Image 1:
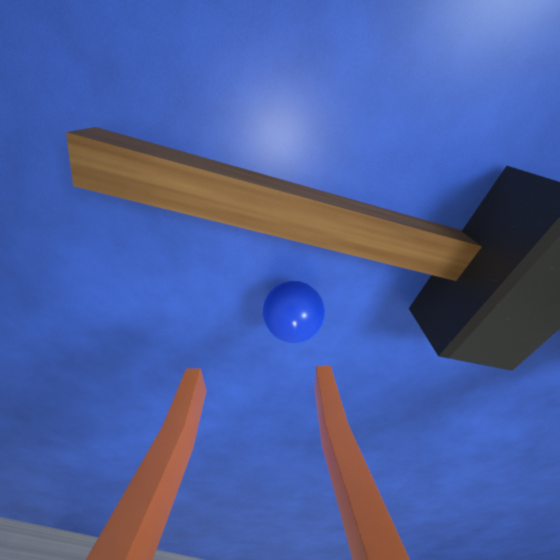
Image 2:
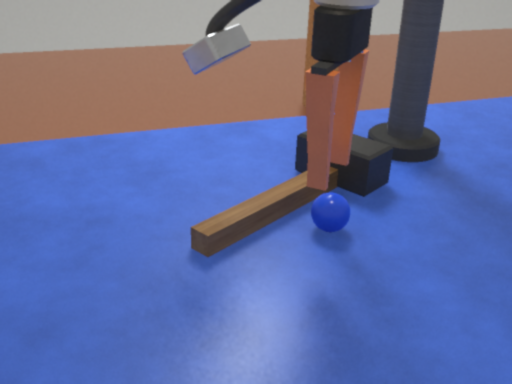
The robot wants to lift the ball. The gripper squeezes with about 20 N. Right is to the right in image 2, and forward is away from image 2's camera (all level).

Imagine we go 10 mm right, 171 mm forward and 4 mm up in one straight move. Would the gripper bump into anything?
No.
